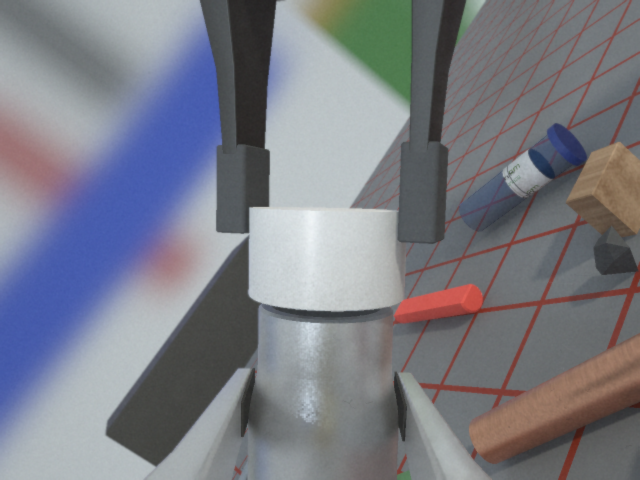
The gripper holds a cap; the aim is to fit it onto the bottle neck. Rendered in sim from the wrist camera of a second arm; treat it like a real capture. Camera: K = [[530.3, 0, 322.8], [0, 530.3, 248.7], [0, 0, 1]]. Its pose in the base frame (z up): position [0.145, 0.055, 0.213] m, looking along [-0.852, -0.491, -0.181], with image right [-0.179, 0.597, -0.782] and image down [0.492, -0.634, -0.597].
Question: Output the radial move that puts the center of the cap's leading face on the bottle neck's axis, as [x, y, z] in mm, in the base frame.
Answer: [0.0, 0.0, 0.0]

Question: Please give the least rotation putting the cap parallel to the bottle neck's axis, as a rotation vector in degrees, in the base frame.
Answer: [0, 0, 0]
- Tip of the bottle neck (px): [326, 305]
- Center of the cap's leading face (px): [326, 295]
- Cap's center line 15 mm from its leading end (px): [327, 243]
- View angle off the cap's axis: 80 deg
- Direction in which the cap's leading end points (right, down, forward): [-0.02, 1.00, 0.10]
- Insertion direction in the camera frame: [-0.02, 1.00, 0.10]
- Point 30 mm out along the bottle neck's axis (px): [328, 201]
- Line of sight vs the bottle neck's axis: 78 deg
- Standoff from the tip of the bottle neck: 0.3 cm
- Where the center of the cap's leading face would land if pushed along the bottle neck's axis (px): [326, 305]
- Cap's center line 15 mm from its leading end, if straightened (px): [327, 243]
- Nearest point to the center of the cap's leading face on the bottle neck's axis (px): [326, 295]
